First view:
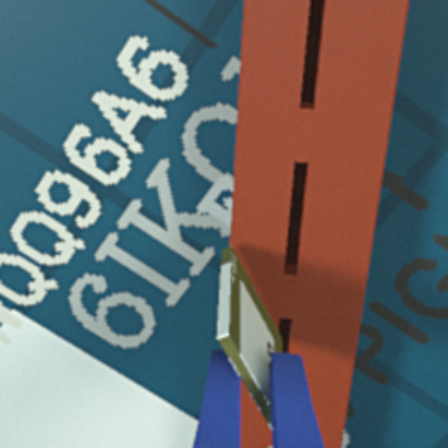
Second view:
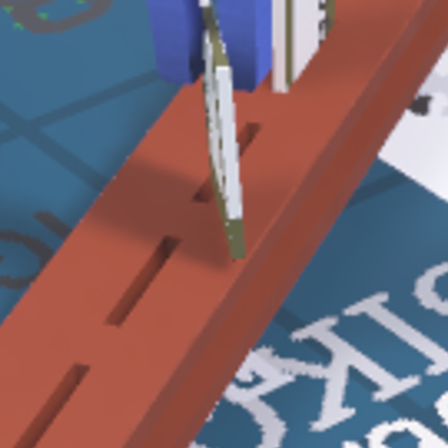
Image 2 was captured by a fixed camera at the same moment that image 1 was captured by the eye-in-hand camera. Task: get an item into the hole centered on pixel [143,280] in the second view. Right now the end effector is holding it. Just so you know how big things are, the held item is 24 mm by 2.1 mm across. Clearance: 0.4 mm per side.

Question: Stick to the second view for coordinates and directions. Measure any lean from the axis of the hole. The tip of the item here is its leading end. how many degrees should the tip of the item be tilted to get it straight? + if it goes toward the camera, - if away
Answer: -1.6°
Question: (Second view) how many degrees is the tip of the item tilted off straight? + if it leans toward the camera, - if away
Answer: +1.6°
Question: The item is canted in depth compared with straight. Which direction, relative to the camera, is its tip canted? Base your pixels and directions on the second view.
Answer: Toward the camera
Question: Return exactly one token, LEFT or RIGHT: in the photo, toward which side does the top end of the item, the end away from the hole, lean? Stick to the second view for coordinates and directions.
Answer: LEFT
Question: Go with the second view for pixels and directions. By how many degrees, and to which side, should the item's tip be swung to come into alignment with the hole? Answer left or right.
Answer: 3.3 degrees, left
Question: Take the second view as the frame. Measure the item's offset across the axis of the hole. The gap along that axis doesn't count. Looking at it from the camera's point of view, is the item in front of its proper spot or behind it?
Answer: behind
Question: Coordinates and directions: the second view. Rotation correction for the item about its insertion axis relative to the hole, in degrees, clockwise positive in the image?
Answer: +29.2
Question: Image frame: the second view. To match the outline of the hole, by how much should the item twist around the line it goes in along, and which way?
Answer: Clockwise, 29.2°.
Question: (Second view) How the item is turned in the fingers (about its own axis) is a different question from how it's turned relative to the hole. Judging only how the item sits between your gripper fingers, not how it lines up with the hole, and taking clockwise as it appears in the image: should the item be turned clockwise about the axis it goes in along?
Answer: Yes
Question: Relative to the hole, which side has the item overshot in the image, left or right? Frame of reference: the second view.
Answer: Right
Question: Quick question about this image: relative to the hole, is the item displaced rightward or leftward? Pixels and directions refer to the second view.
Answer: It's displaced rightward.
